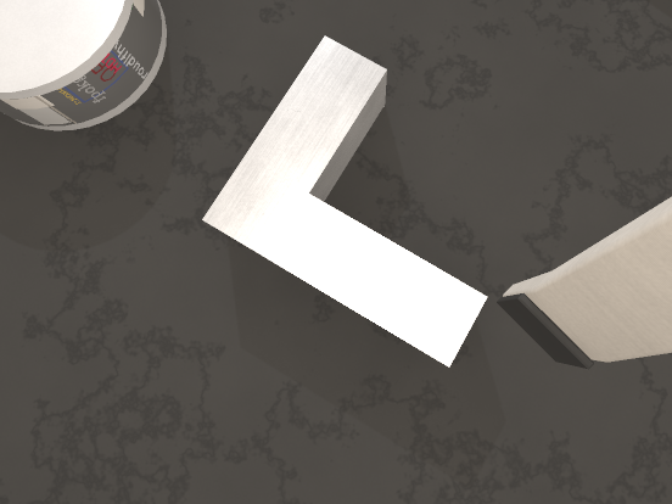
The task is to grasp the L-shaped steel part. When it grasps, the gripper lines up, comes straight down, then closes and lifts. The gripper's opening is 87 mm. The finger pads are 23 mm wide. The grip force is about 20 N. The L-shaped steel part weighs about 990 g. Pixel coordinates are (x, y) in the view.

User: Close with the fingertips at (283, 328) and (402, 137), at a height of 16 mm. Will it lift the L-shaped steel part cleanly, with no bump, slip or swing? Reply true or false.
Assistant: true
